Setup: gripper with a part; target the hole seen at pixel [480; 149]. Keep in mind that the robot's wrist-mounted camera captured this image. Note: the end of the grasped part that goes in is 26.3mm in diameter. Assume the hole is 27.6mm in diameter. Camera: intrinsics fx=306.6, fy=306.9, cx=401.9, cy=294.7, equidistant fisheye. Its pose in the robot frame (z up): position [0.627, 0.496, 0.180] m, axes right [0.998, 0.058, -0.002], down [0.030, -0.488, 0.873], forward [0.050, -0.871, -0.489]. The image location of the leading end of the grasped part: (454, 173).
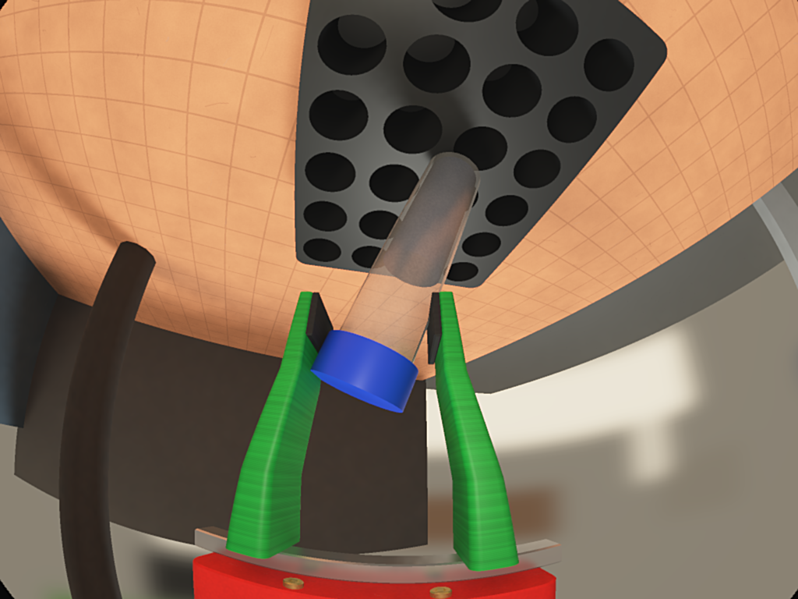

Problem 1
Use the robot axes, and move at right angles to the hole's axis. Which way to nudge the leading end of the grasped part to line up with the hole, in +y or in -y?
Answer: +y
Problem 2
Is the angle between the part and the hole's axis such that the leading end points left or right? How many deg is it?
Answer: 21° right
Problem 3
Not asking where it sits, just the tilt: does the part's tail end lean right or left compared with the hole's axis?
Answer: Left
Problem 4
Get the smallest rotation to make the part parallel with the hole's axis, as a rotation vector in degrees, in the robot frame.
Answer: [-2, 21, 0]
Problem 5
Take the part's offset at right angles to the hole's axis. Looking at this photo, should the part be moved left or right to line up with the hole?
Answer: It should be moved right.
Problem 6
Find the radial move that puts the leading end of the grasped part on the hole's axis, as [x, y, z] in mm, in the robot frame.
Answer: [13.1, 9.1, 0.0]
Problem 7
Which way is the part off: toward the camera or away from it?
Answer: Away from the camera, 3 mm.
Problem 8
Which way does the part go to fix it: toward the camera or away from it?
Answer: Toward the camera, 3 mm.
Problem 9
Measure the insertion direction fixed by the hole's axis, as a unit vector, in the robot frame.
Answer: [0.00, 0.00, -1.00]
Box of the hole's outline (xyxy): [453, 126, 507, 170]
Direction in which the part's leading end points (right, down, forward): [0.37, -0.82, 0.44]
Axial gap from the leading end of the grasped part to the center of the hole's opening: 11 mm
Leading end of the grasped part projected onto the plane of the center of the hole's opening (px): (451, 161)
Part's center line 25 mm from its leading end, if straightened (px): (460, 209)
